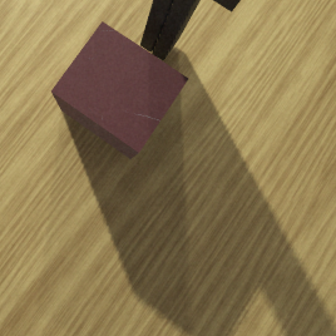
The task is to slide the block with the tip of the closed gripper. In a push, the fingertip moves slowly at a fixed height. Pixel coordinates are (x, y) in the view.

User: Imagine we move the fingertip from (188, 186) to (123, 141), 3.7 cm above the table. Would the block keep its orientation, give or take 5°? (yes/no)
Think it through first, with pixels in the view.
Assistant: In the view, it goes mostly left.
The center of mass is at (117, 96). Projected to the push's height, it's at (118, 91).
The push's line passes below the center of mass.
Pushing left, below the center of mass, turns it clockwise.
Answer: no
